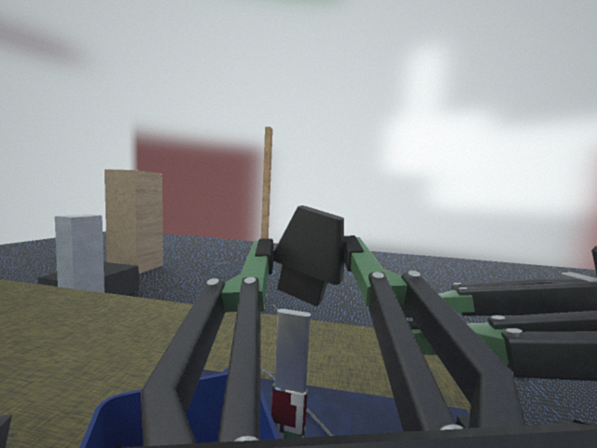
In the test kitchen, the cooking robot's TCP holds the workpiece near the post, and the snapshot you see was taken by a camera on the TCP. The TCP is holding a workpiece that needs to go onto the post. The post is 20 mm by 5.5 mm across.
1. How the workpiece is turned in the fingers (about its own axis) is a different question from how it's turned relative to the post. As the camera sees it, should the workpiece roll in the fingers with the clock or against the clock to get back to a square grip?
against the clock

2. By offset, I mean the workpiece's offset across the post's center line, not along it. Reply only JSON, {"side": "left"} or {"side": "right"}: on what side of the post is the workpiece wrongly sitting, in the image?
{"side": "right"}

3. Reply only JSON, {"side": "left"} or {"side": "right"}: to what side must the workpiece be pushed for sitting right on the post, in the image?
{"side": "left"}

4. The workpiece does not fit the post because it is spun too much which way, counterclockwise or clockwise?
clockwise

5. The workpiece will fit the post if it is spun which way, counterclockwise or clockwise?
counterclockwise

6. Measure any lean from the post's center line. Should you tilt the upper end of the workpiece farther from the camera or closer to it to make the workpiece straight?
farther

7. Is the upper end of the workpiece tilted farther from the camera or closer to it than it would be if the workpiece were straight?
closer

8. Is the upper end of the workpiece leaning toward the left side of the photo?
No

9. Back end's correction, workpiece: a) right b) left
b

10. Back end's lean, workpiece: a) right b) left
a
